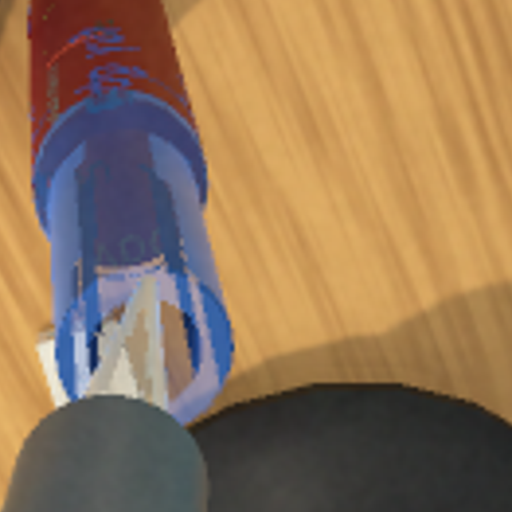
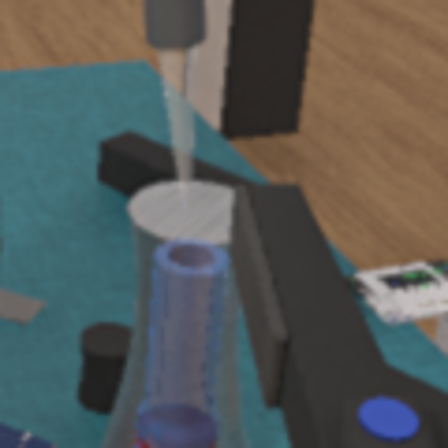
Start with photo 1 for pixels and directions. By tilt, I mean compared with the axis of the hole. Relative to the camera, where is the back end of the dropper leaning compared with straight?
Toward the camera

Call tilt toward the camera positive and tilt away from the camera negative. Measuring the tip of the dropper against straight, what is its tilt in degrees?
-3°

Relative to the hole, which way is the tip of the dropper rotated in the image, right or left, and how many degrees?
Right, 7 degrees

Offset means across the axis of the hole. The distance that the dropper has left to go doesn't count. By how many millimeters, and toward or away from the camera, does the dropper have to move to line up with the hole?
9.9 mm away from the camera.

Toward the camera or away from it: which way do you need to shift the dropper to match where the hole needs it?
Away

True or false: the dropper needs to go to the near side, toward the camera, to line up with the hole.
False
